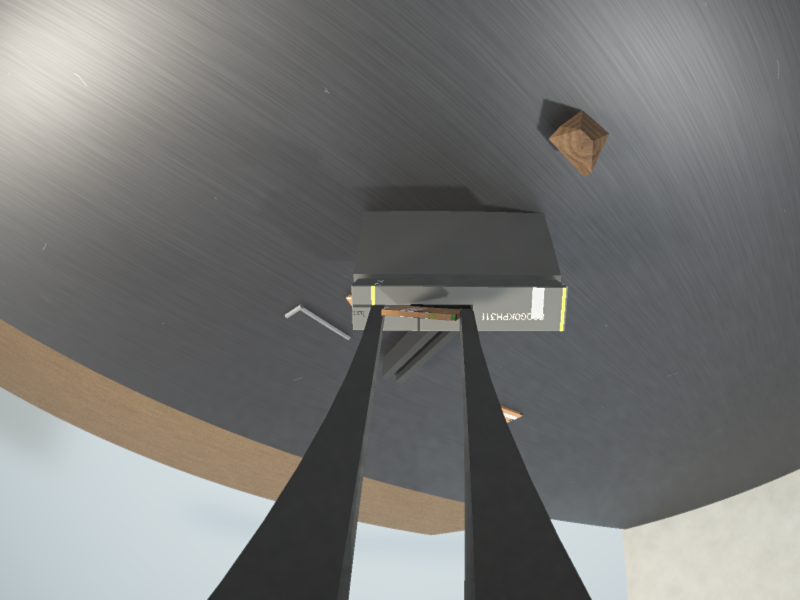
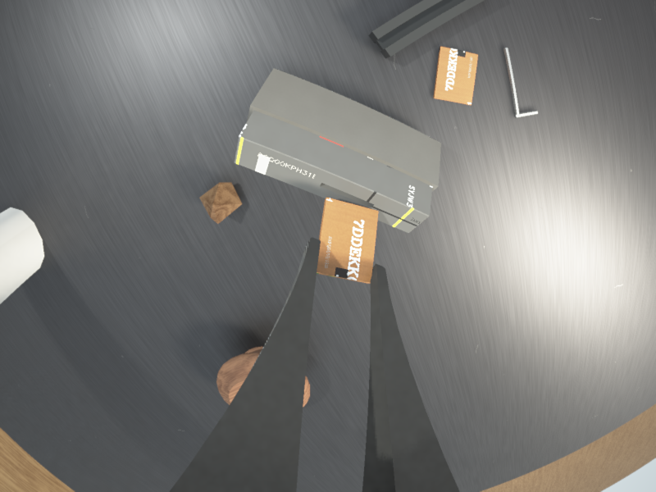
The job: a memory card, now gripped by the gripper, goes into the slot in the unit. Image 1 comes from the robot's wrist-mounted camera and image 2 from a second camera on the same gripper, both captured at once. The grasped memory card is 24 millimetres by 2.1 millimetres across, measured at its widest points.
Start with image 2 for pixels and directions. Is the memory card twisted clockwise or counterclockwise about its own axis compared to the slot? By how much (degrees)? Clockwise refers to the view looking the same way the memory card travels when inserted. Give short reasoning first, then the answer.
Across its leading end, its midline runs from (325, 197) to (377, 211)
Matched to the slot, that would run from (325, 198) to (377, 211)
So it's rolled about 2° clockwise
=> 2 degrees clockwise

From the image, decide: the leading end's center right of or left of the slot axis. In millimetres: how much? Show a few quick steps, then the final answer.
Leading end at (352, 204), slot at (347, 195)
Gap along the axis ≈ 3.6 mm
Pushed straight in, it lands at (354, 197)
Its miss has a component of 7.2 px right
Scale that way ≈ 2.32 px/mm
Offset = 7.2 / 2.32 = 3.1 mm
=> 3.1 mm right

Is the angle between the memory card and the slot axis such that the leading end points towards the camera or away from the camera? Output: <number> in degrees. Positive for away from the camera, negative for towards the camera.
-13

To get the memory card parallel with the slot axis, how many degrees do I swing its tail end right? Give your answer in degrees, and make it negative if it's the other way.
-7
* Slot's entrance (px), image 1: (441, 307)
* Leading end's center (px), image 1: (433, 310)
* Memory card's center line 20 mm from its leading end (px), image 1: (424, 313)
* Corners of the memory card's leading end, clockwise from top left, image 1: (403, 305), (464, 309), (464, 315), (403, 310)
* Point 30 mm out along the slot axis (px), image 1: (444, 328)
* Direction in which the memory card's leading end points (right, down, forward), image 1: [0.23, -0.02, 0.97]
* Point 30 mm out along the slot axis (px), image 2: (330, 255)
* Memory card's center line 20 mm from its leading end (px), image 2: (346, 249)
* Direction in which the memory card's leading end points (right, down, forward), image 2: [0.13, -0.96, 0.26]
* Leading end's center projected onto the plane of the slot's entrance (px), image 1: (433, 308)
